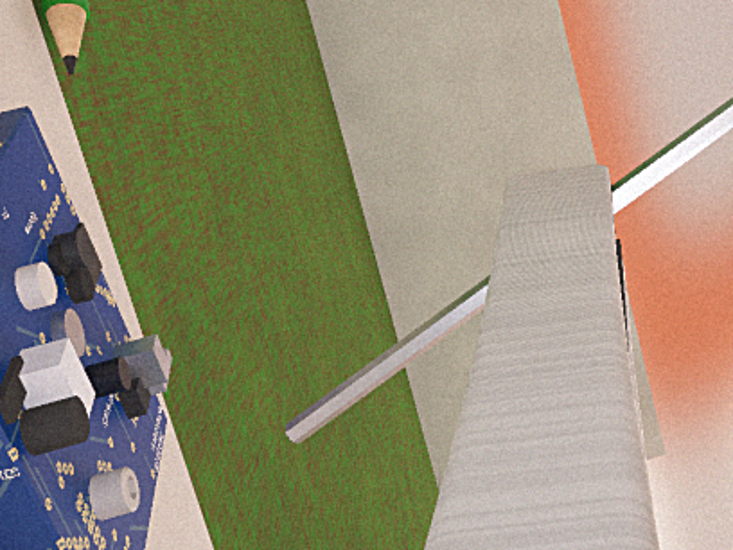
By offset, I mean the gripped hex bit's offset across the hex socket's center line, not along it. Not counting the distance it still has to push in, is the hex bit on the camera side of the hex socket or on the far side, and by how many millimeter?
On the camera side, 13.4 mm.

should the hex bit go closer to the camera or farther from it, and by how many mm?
farther from the camera, 13.4 mm

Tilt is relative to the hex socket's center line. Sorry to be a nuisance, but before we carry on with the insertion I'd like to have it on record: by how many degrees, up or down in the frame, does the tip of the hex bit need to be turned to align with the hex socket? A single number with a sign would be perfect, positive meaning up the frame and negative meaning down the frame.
+19°

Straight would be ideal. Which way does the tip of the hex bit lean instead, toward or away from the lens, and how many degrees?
Away from the lens, 16°

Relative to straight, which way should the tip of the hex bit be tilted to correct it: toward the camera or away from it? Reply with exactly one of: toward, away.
toward
